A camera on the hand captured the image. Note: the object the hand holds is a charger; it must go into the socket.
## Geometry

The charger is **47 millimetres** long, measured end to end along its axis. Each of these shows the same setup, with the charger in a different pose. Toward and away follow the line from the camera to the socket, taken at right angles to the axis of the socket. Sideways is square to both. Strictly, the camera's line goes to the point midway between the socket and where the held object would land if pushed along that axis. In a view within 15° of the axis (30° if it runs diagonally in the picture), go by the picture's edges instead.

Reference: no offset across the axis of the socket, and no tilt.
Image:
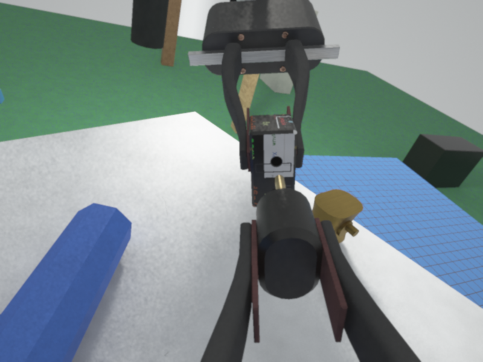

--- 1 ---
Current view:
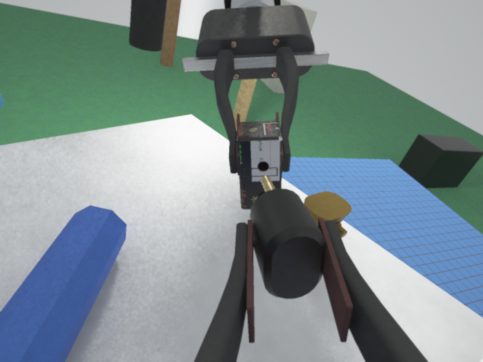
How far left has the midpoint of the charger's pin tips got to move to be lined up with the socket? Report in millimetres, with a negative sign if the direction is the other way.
0

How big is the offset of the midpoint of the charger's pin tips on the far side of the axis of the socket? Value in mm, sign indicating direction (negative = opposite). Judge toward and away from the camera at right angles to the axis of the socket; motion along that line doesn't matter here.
-5

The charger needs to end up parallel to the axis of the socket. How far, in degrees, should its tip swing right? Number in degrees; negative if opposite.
10
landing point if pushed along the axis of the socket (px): [263, 173]
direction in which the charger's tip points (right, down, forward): [-0.16, -0.48, 0.86]

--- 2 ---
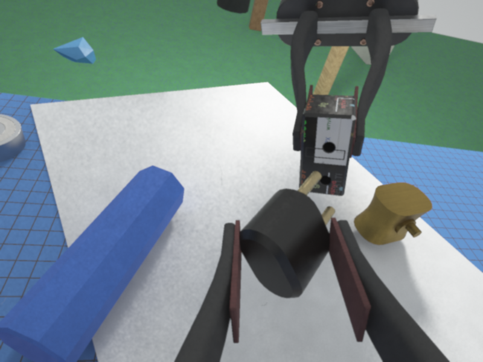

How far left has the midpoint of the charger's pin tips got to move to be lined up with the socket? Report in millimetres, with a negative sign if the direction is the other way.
0

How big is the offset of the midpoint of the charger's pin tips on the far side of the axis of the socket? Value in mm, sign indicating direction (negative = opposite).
3

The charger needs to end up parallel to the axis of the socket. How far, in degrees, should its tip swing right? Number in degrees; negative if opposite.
-21

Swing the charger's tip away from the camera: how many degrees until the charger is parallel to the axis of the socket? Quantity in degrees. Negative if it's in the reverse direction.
7
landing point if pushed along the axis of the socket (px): [327, 169]
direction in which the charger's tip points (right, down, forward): [0.60, -0.57, 0.57]

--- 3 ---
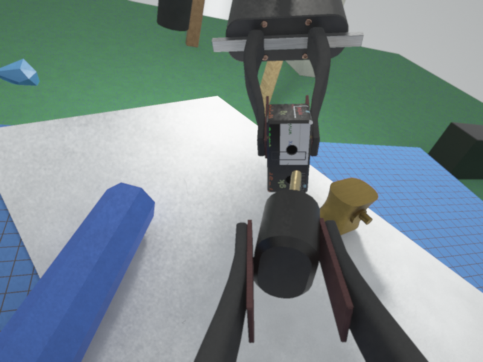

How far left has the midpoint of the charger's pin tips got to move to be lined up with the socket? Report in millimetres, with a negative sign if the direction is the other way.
0

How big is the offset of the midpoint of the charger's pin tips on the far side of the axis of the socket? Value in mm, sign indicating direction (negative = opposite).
-3

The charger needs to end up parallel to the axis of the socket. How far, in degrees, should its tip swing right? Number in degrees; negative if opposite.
-7

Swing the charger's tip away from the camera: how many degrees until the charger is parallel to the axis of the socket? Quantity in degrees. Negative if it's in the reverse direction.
3
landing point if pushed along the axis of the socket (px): [291, 160]
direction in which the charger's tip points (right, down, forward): [0.21, -0.59, 0.78]

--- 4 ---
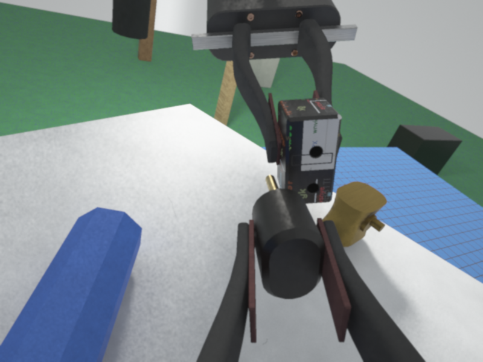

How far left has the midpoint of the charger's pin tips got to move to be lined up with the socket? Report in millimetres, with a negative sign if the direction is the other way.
-23

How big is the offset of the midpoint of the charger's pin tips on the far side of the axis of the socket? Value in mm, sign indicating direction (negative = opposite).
5

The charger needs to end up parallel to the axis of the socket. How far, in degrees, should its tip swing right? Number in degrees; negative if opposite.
3
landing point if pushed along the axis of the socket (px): [269, 195]
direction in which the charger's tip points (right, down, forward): [-0.10, -0.50, 0.86]

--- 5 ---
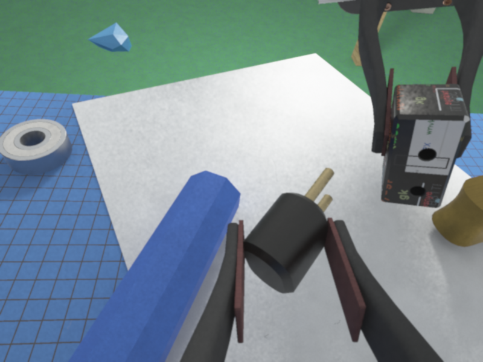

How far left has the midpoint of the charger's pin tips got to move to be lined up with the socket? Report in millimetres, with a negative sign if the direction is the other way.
-35

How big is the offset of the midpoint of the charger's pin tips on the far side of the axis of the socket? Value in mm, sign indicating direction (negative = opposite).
2

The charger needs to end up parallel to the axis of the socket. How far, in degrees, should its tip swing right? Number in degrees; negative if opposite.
-22

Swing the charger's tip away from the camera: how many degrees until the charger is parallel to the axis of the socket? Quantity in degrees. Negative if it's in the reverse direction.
11
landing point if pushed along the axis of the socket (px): [331, 173]
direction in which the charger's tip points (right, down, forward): [0.62, -0.69, 0.37]

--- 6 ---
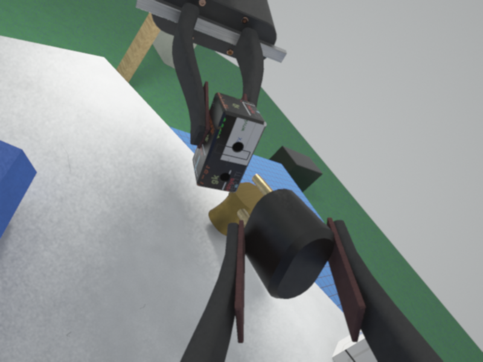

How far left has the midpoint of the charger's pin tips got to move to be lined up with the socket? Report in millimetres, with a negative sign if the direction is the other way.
2

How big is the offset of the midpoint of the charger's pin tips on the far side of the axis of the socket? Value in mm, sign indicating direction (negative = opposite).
4

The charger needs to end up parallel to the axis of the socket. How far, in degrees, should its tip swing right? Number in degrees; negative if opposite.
11
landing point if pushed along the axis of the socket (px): [237, 167]
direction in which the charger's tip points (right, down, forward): [-0.41, -0.52, 0.75]
